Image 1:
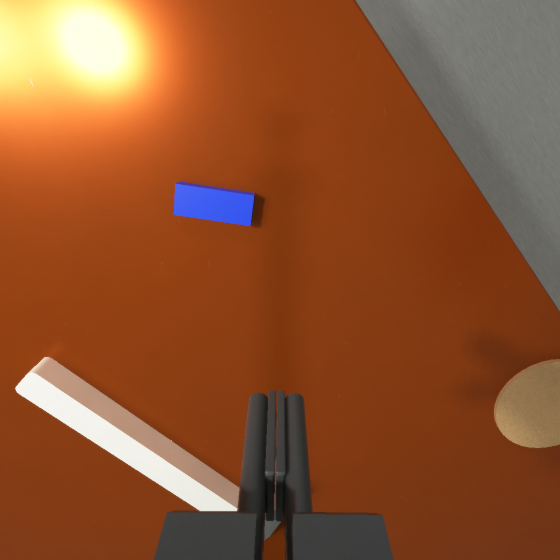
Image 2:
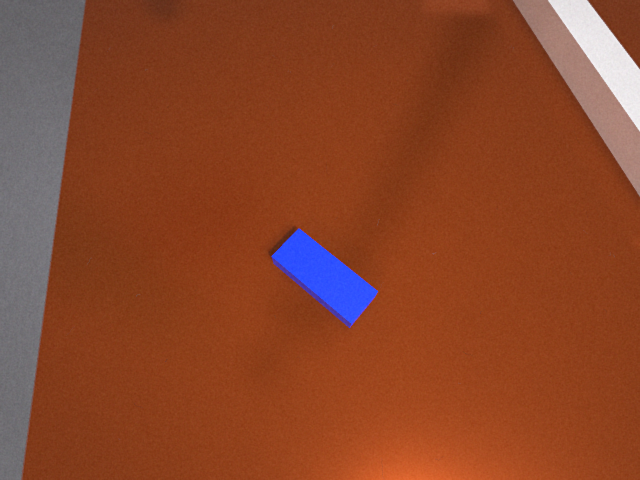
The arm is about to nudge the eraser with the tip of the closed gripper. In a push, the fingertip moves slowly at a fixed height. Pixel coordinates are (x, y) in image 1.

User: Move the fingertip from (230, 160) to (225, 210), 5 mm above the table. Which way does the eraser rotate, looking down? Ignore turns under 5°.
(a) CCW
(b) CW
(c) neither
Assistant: b
